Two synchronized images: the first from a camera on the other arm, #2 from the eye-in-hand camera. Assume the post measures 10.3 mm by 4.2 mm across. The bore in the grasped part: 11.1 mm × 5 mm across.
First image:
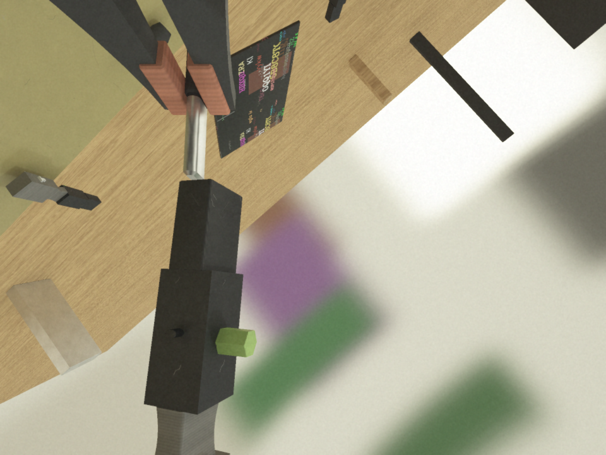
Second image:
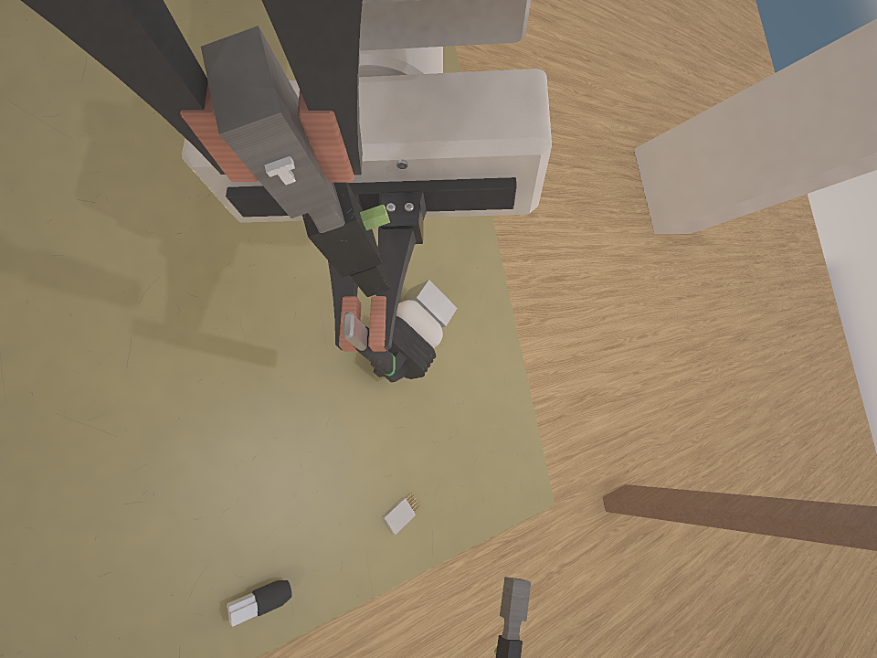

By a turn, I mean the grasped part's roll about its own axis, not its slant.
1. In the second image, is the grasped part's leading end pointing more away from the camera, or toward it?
away

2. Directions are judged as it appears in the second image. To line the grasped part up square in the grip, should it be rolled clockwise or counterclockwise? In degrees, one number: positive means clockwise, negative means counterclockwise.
+17.5

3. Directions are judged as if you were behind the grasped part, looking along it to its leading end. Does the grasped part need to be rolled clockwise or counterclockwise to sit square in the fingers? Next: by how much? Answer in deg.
17.5 degrees clockwise
